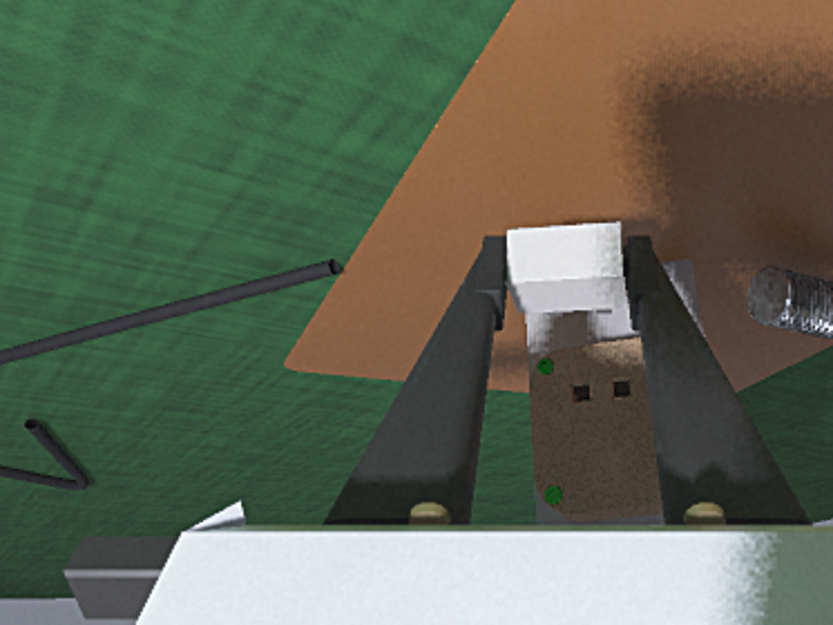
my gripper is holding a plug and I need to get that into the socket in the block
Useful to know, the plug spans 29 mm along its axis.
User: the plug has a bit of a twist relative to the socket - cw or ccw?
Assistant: cw
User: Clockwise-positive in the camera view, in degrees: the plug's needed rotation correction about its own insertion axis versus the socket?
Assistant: -4.0°
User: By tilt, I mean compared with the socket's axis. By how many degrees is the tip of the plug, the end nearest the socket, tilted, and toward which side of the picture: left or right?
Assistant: 2.0° to the left
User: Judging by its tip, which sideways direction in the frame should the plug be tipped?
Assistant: Right
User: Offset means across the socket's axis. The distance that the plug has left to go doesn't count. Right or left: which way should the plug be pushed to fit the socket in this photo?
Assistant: It should be pushed to the left.
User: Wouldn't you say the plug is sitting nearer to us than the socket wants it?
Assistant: No
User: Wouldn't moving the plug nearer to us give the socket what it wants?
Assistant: Yes
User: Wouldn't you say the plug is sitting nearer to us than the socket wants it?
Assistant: No
